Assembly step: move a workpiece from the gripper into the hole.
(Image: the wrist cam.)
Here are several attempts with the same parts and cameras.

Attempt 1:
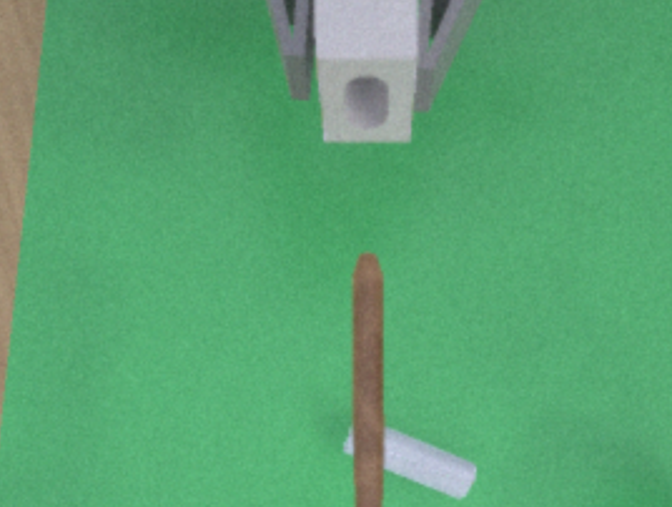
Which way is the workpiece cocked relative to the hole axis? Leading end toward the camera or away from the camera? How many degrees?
0.0°
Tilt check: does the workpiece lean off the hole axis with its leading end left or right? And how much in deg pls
0.0°

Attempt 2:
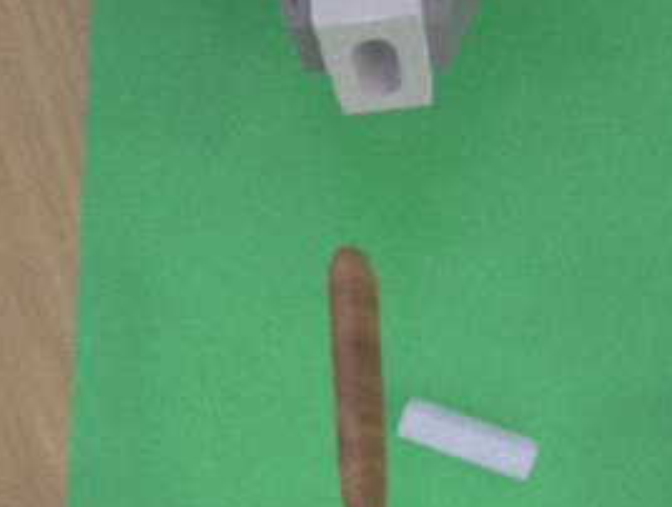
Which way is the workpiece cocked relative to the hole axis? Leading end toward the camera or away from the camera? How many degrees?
toward, 3.6°
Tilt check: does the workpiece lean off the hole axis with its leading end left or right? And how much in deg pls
left, 1.7°

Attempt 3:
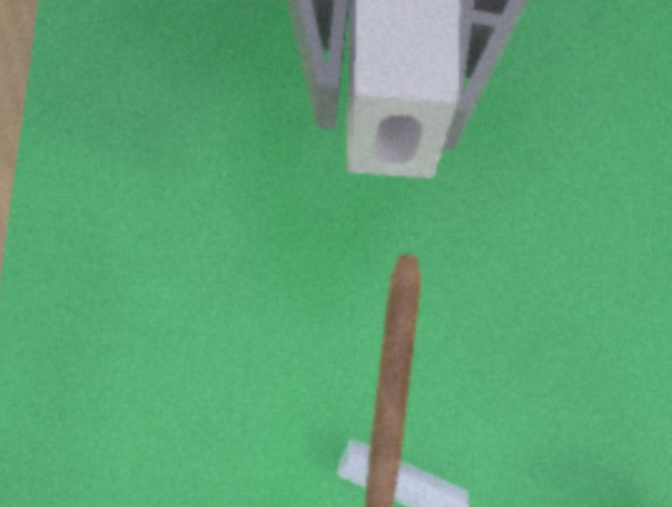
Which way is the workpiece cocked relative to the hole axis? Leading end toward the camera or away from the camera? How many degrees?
away, 0.2°
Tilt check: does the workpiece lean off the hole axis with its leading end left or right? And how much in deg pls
right, 5.7°

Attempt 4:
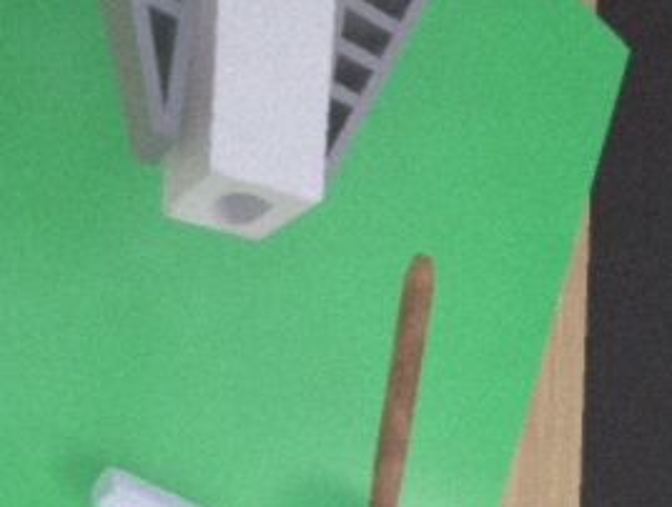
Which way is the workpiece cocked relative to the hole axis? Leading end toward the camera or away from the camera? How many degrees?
away, 5.4°
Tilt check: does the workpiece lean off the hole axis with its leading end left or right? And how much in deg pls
right, 5.2°

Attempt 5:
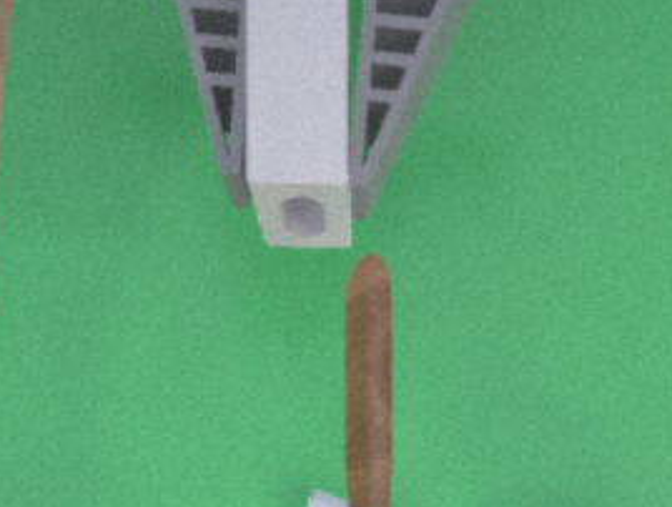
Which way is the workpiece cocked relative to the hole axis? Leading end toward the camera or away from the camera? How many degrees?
0.0°
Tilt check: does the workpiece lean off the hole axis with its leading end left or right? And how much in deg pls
0.0°

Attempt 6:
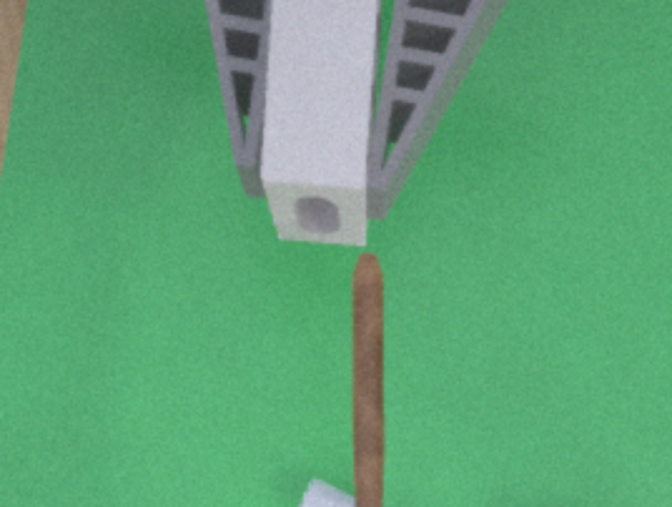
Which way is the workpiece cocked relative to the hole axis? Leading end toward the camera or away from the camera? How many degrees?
away, 3.5°
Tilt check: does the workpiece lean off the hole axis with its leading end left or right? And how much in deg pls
left, 4.3°

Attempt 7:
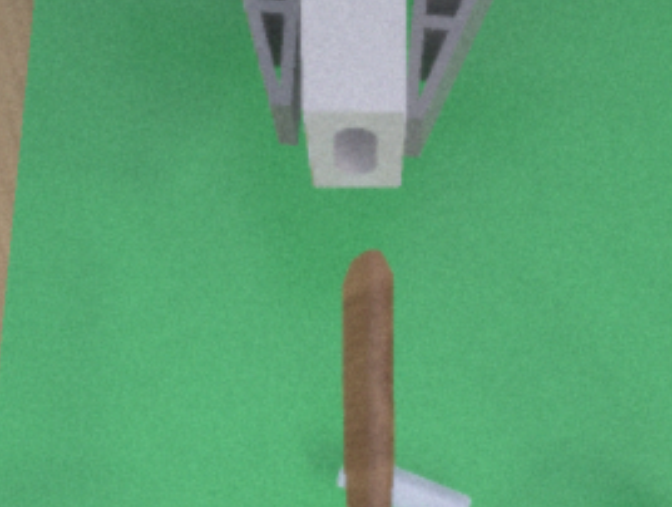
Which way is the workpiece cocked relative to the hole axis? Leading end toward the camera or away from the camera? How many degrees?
toward, 1.5°
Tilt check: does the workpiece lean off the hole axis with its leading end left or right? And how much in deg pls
left, 0.1°

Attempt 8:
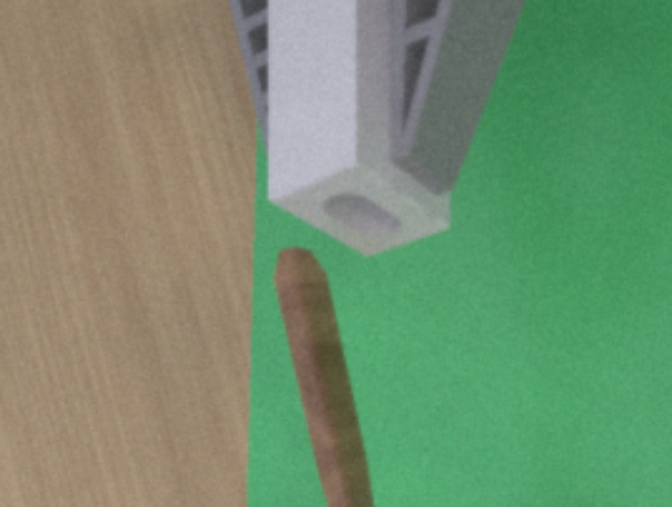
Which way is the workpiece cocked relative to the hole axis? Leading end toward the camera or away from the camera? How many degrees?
toward, 11.3°
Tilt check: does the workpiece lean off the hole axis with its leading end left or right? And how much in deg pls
left, 12.6°
